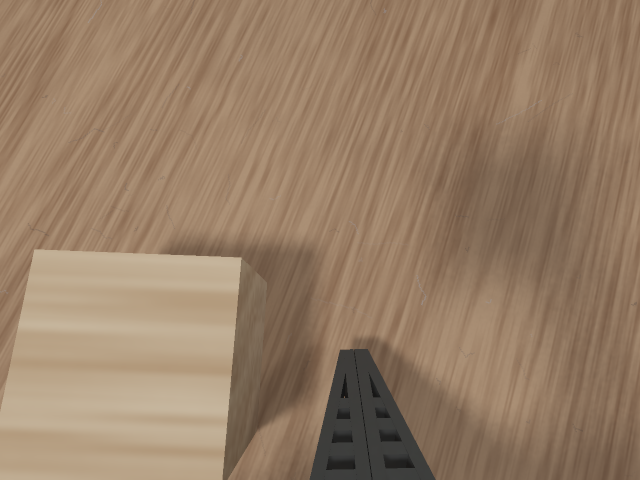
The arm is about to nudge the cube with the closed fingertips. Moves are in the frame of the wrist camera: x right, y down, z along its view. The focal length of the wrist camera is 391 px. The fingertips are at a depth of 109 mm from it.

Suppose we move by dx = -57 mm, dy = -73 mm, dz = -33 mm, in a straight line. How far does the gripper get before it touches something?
About 30 mm
